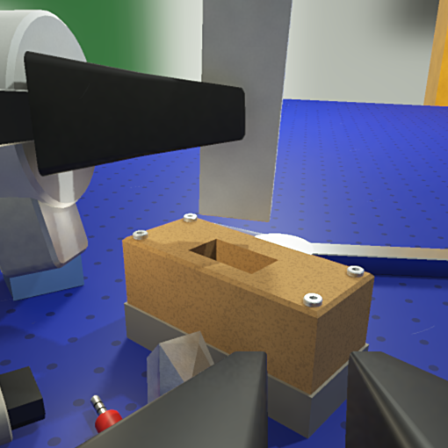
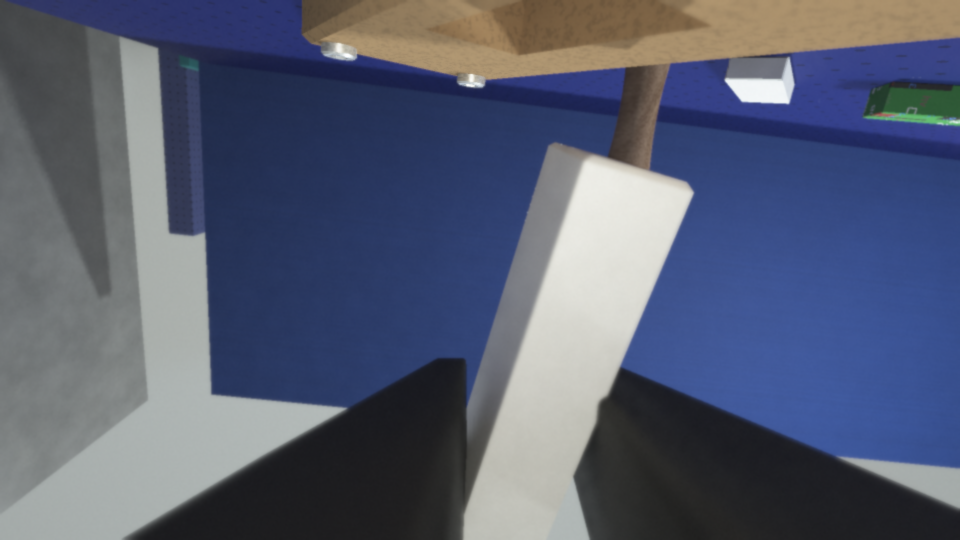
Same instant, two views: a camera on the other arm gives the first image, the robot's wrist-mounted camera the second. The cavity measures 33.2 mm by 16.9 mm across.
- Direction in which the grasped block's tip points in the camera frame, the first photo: [-0.09, 0.84, 0.53]
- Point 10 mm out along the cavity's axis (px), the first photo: x=233, y=231
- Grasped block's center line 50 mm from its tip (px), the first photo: x=243, y=87
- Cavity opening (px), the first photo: x=232, y=255
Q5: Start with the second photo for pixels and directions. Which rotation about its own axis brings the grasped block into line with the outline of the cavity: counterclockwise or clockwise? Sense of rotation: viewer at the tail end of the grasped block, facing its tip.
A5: Clockwise
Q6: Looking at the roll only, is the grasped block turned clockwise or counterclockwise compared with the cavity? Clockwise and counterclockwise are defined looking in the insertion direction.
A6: Counterclockwise
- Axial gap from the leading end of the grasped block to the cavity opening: 14.4 mm
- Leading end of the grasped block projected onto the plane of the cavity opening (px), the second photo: x=629, y=38
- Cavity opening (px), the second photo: x=547, y=28
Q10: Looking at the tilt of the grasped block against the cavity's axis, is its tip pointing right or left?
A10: Right
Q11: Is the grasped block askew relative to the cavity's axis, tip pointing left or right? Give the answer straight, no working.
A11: Right
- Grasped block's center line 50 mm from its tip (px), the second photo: x=501, y=457
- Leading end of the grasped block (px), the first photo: x=235, y=212
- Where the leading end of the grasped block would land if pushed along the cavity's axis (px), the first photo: x=235, y=245
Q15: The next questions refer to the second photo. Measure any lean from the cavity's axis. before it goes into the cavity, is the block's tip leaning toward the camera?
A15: yes
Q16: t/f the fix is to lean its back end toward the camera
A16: true
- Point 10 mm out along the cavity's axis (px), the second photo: x=535, y=113
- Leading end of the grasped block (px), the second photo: x=607, y=158
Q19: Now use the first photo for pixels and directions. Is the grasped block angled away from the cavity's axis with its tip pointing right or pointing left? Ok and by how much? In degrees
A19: Left, 2°
